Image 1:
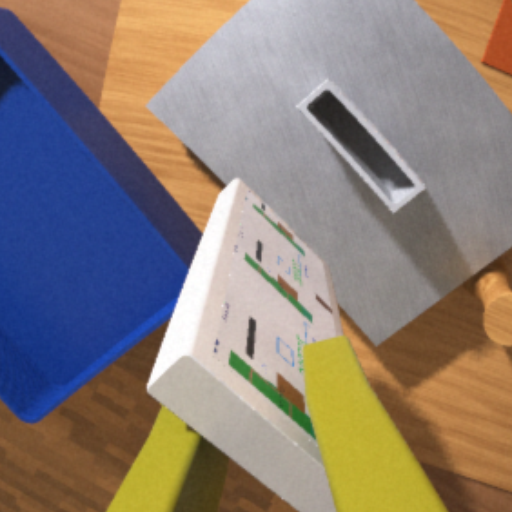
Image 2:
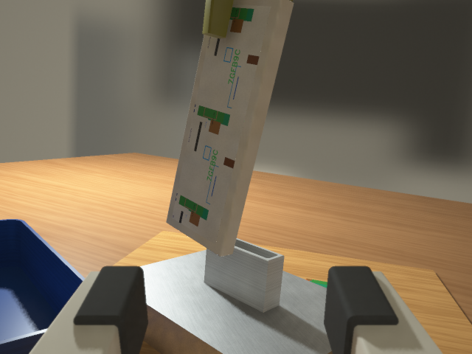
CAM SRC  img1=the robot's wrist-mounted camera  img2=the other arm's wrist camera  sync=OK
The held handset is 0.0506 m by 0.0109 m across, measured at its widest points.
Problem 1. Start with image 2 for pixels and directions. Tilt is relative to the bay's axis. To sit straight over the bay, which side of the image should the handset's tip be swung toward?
Right
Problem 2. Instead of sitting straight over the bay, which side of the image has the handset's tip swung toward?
Left
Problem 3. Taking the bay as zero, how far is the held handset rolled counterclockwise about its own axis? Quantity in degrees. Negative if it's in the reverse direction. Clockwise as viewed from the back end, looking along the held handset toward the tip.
1
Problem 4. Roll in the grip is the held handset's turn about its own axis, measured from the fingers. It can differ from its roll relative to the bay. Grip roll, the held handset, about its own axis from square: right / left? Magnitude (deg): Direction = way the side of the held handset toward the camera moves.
right, 28°
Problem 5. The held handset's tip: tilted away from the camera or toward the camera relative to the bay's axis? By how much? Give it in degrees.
away, 3°
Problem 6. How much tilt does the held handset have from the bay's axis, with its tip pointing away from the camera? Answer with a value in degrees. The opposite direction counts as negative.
3
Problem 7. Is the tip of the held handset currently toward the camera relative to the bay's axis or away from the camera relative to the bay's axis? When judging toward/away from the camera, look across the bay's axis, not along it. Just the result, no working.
toward
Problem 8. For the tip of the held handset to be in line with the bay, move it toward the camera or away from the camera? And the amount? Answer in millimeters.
away, 34 mm
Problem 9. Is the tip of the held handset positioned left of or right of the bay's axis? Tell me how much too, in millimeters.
left, 30 mm
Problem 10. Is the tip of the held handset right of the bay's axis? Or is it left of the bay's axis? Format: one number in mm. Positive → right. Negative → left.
-30
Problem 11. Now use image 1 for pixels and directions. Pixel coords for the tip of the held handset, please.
(275, 232)
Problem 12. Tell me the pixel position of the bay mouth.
(362, 146)
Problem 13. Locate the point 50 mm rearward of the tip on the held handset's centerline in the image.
(274, 279)
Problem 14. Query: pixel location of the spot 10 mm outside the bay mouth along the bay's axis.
(361, 148)
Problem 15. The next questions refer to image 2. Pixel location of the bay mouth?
(244, 245)
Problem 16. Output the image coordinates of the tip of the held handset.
(197, 237)
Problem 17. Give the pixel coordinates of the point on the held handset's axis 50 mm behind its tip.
(215, 156)
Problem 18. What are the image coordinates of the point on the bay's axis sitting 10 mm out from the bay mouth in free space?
(245, 231)
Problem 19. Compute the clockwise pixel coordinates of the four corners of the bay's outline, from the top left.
(212, 237), (223, 234), (279, 255), (267, 258)
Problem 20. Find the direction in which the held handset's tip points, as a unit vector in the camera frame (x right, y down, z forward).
[-0.22, 0.95, 0.21]
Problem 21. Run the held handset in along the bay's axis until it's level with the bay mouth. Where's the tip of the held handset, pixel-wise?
(196, 260)
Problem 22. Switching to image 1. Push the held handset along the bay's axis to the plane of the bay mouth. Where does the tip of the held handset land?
(280, 224)
